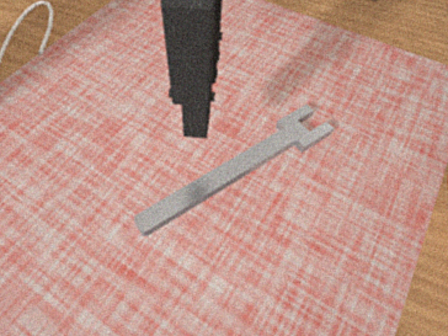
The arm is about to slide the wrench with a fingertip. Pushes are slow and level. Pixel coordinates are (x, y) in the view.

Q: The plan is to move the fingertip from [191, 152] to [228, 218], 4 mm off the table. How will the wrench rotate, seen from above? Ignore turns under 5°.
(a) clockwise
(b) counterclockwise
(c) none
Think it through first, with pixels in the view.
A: In the view, it goes mostly down.
The center of mass is at [245, 163].
The push's line passes left of the center of mass.
Pushing down, left of the center of mass, turns it counterclockwise.
Answer: b
